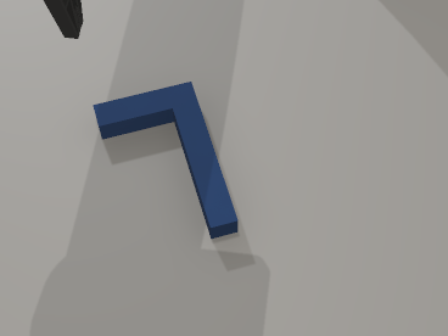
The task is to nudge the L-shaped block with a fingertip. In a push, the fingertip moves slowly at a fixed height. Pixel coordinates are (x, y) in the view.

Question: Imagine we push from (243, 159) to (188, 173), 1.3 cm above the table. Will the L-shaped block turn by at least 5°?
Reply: Yes.
